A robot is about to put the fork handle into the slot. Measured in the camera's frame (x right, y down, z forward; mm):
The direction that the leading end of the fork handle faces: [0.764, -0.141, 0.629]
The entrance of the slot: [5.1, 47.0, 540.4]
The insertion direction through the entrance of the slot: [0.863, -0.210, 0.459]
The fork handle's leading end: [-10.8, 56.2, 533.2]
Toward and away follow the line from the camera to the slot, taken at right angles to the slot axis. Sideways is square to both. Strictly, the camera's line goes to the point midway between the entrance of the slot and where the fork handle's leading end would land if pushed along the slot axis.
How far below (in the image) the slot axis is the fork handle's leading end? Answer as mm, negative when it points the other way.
5.0

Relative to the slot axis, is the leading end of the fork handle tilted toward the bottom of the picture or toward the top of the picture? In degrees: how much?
1° down

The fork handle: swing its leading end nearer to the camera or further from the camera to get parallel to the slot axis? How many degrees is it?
12° nearer

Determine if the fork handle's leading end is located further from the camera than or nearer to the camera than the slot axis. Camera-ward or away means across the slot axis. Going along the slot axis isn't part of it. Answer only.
Further
